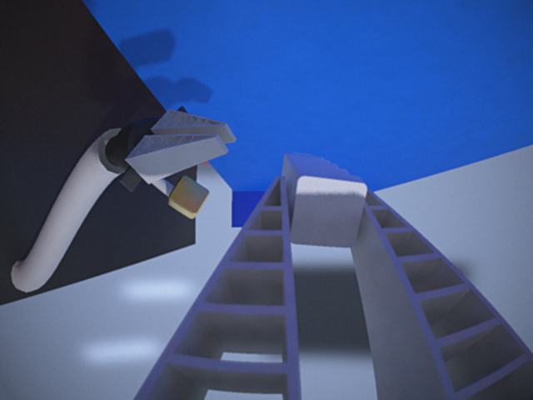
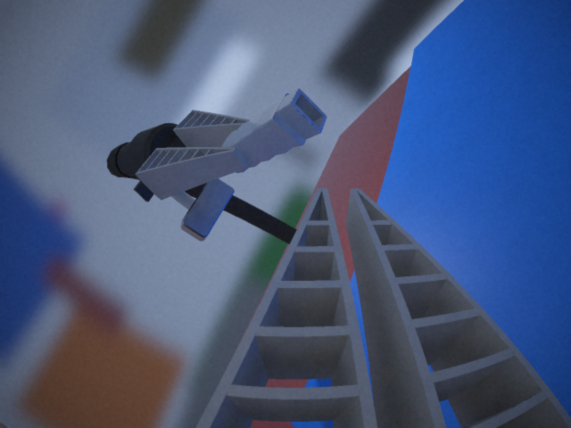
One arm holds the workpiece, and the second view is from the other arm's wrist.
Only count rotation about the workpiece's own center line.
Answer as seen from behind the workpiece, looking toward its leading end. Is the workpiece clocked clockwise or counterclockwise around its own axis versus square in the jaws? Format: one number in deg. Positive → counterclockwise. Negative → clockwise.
-6
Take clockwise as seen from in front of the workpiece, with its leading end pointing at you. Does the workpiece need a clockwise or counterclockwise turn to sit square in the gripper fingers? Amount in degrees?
clockwise, 6°
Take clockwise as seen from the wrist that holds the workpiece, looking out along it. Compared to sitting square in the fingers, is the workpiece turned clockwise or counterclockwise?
clockwise
